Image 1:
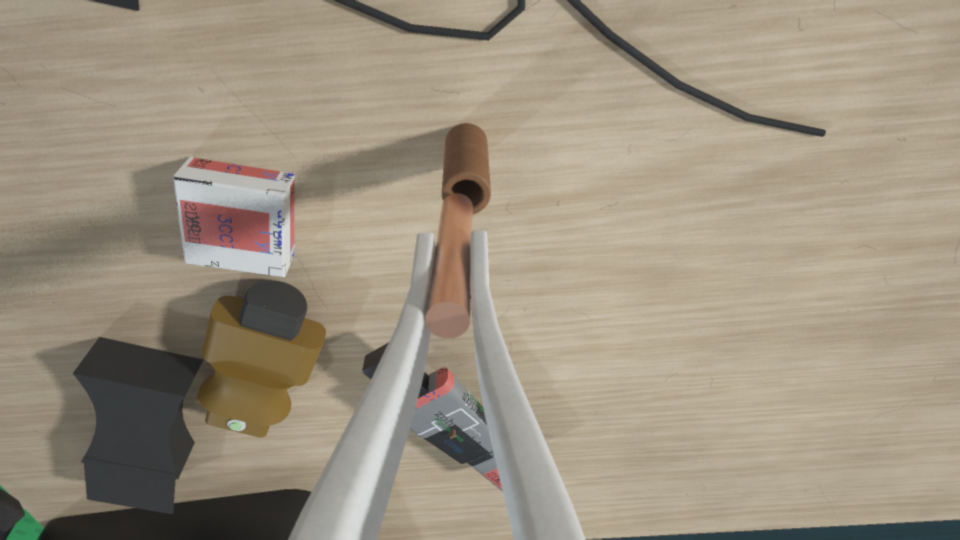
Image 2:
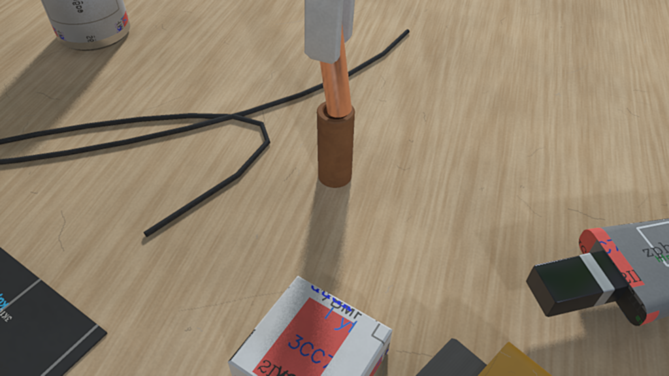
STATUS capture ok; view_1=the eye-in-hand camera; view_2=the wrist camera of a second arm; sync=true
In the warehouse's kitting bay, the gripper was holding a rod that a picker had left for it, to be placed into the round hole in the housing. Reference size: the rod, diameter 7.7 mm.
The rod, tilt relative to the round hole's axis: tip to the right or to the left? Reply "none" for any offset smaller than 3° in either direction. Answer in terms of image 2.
right
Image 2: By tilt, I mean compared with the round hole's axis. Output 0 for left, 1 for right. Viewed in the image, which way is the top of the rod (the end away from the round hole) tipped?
0
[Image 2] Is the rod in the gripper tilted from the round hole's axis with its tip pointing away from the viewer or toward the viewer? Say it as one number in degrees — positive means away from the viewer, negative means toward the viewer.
-2
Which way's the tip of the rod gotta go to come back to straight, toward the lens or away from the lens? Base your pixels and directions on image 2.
Away
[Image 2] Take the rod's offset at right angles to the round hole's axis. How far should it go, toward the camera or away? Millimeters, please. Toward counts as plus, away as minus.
-2.8 mm
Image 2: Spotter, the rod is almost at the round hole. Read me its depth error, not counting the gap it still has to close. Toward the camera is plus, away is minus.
+2.8 mm
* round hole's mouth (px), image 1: (466, 195)
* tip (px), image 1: (457, 208)
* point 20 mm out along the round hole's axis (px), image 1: (466, 240)
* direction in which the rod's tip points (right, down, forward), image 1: [0.01, -0.49, 0.87]
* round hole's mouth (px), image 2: (335, 110)
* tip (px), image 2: (339, 109)
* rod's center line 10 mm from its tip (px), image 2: (335, 82)
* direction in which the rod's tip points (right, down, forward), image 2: [0.11, 0.69, 0.71]
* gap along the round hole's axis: 2.7 mm
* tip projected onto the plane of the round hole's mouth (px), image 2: (339, 116)
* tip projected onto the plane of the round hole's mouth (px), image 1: (457, 202)
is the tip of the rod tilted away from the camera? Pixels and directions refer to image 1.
yes
